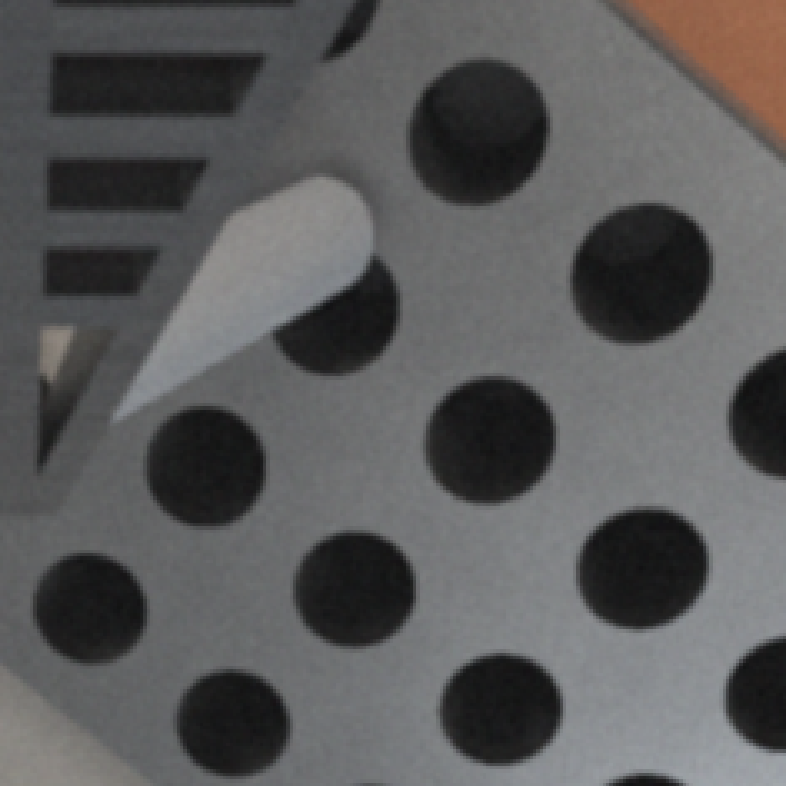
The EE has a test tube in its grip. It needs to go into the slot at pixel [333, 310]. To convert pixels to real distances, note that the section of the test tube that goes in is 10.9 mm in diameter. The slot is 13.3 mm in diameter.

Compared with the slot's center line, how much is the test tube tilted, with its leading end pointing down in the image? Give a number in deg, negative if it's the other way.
-5
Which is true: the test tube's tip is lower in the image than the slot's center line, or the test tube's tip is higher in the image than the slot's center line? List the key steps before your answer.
Leading end at (326,233), slot at (333,310)
Gap along the axis ≈ 3.8 mm
Pushed straight in, it lands at (330,227)
Its miss has a component of 82.9 px up in the image
Scale that way ≈ 10.35 px/mm
Offset = 82.9 / 10.35 = 8.0 mm
So: Higher
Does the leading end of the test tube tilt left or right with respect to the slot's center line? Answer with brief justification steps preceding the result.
Leading end at (326,233)
20 mm back along its center line: (230,283)
If it were straight, that would be at (304,268)
The difference has a component of 73.8 px left
At about 11.06 px/mm, that's 73.8 / 11.06 = 6.7 mm
Its back end leans asin(6.7 / 20) = 20° that way, so its leading end points right
So: Right
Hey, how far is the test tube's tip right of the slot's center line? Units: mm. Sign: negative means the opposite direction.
-1.0
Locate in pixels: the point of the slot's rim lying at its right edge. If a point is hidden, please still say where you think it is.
(399,313)
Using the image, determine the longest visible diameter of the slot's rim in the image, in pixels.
136
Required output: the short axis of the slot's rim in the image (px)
129
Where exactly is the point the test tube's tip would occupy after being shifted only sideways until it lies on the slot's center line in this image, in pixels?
(330,317)
